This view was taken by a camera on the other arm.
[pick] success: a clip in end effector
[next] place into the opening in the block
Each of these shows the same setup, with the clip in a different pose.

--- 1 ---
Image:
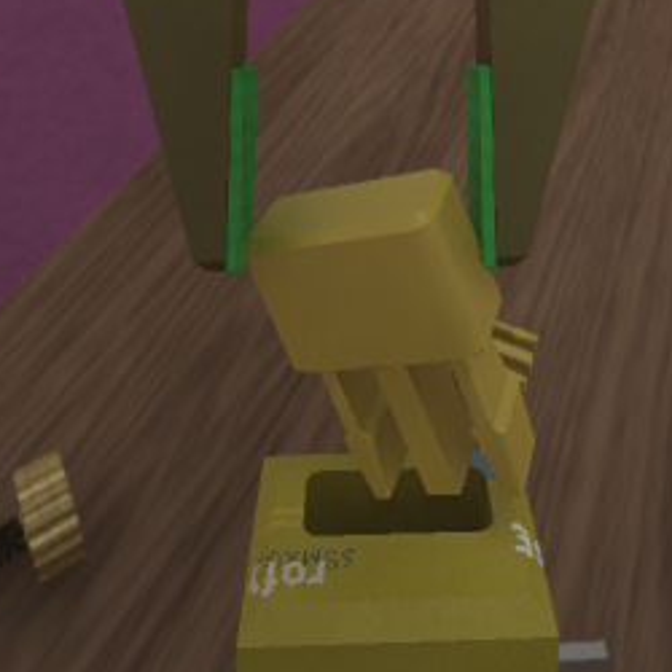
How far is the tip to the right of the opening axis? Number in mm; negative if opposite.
6.5
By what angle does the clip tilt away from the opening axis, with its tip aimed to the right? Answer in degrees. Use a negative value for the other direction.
22

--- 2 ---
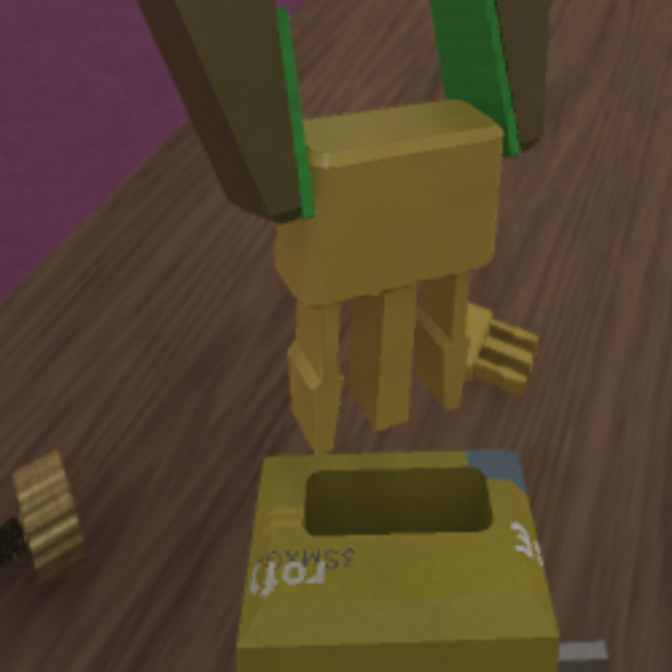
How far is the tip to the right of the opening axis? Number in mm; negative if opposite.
-2.4
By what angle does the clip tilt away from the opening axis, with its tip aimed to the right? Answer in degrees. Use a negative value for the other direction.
-3

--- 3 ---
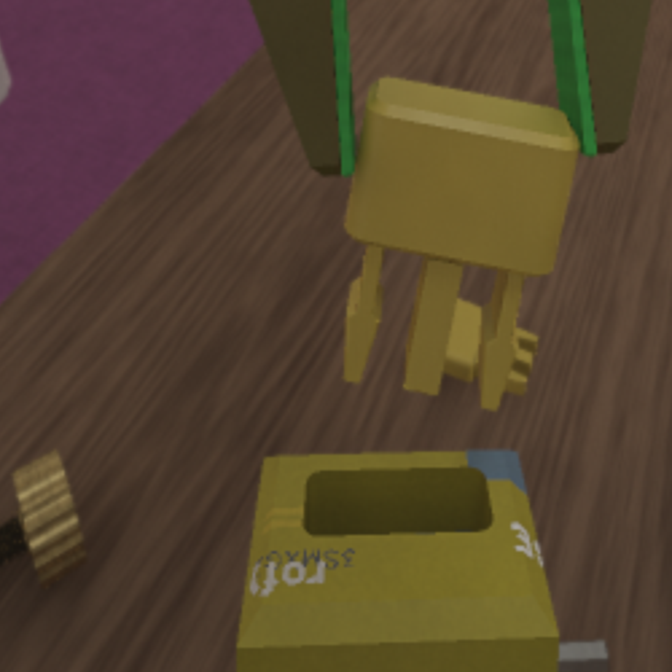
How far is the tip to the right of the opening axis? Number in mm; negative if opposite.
2.6
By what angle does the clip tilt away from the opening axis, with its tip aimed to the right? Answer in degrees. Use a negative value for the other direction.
-10

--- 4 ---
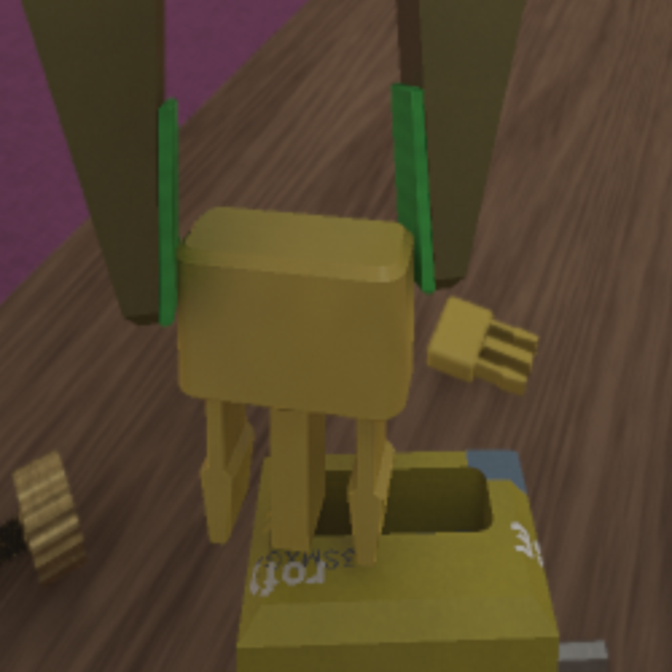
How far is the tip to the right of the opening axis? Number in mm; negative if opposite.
-10.9
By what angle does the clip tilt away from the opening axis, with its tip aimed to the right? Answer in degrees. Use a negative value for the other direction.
0

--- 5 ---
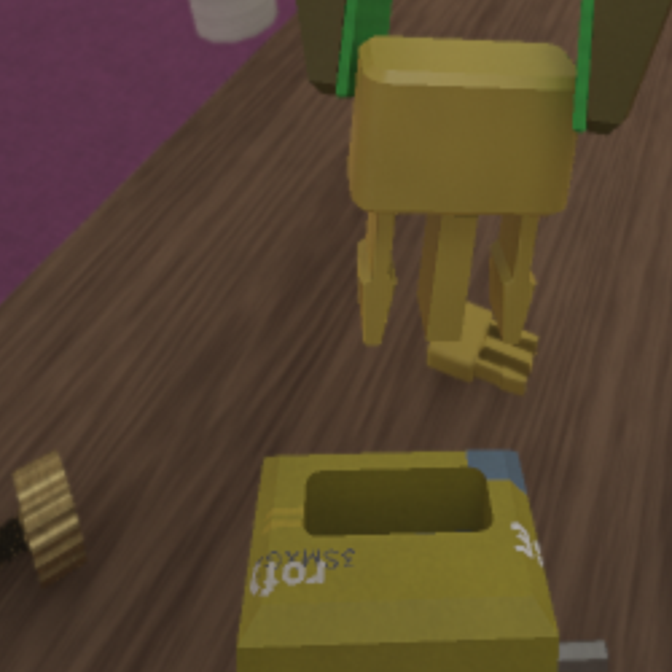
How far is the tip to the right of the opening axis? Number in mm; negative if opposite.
4.5
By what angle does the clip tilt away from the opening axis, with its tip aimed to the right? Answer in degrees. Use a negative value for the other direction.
-6

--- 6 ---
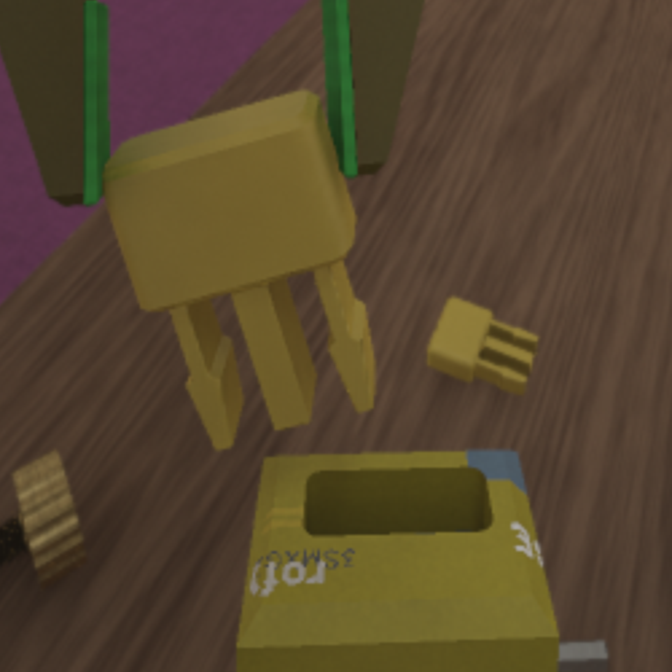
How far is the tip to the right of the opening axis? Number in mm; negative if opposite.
-11.2
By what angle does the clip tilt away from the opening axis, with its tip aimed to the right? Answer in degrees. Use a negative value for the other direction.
16

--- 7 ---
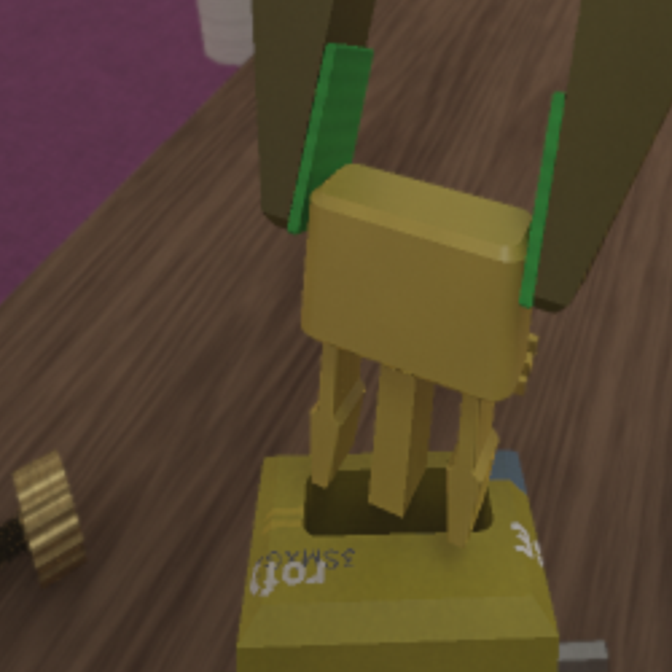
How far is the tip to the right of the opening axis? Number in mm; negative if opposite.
0.0
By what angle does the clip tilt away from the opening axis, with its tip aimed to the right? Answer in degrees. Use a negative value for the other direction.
-5

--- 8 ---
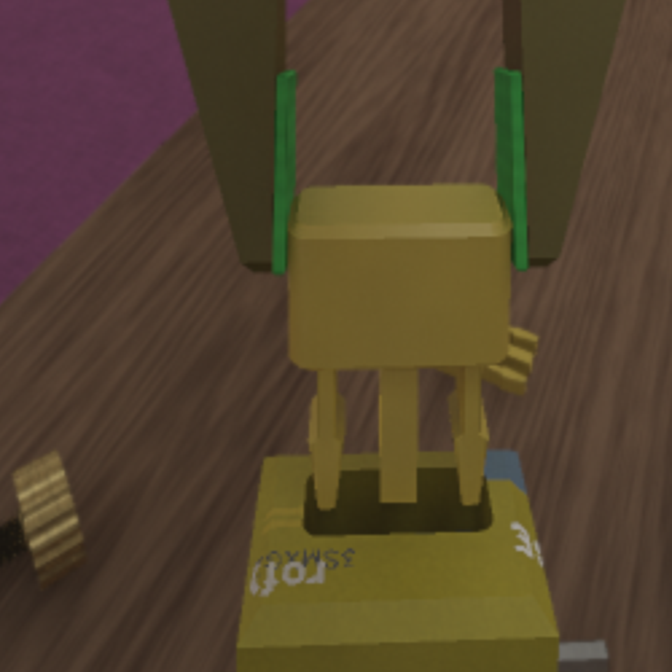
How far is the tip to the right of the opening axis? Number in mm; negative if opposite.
0.0
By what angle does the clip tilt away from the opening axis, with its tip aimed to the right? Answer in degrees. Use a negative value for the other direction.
0
